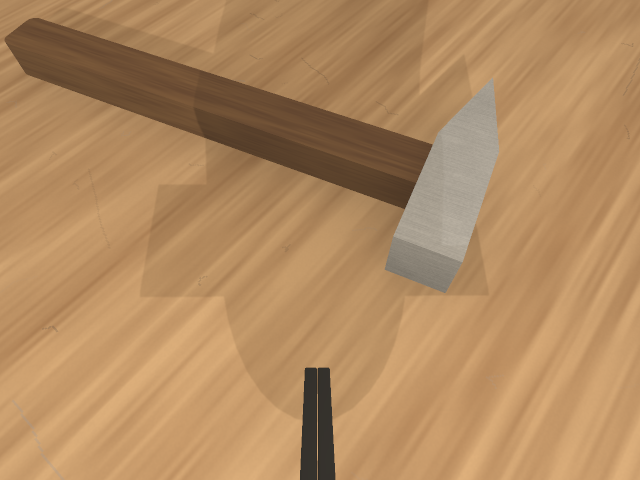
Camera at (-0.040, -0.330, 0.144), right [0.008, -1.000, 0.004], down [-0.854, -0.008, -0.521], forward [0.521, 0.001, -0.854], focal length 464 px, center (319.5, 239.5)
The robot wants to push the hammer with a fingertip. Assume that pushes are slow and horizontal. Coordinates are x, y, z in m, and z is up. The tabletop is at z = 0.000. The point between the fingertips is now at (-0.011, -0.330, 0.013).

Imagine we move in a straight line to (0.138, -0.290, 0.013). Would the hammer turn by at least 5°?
Yes.

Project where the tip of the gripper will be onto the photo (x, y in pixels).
(229, 50)

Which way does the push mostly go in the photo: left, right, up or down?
up

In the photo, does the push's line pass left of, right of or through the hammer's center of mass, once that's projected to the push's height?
Left of it

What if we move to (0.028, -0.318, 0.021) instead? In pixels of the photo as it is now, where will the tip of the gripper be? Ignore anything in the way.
(280, 261)

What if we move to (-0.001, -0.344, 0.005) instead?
(364, 372)
